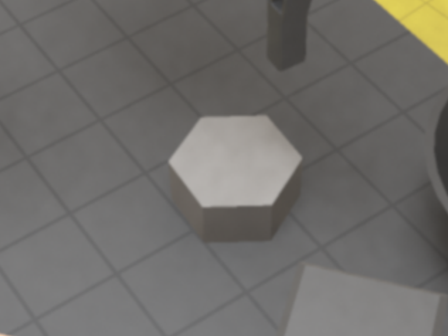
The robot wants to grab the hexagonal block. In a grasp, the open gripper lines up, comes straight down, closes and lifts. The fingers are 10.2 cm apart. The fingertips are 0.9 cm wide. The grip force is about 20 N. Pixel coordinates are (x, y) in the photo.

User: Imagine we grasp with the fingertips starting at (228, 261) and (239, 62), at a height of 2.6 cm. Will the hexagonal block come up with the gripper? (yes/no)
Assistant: no
